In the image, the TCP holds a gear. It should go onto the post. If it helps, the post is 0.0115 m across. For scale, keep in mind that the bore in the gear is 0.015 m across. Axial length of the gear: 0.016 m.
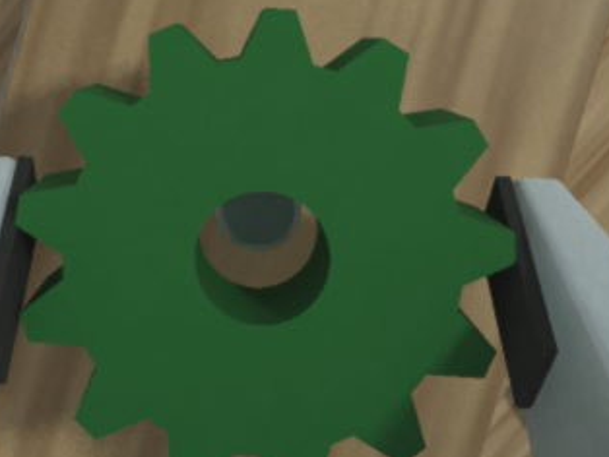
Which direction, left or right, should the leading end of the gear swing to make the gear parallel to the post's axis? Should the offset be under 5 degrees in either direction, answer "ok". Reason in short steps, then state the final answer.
Leading end at (257, 229)
10 mm back along its center line: (260, 246)
If it were straight, that would be at (260, 245)
The difference has a component of 0.4 px left
At about 8.55 px/mm, that's 0.4 / 8.55 = 0.0 mm
Its back end leans asin(0.0 / 10) = 0° that way
Answer: ok
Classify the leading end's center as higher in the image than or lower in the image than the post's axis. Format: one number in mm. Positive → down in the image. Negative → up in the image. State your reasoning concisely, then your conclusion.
Leading end at (257, 229), post at (258, 209)
Gap along the axis ≈ 3.4 mm
Pushed straight on, it lands at (256, 223)
Its miss has a component of 14.1 px down in the image
Scale that way ≈ 7.58 px/mm
Offset = 14.1 / 7.58 = 1.9 mm
Answer: 1.9
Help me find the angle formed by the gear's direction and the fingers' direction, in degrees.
40 degrees
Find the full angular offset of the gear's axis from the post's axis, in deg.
0 degrees
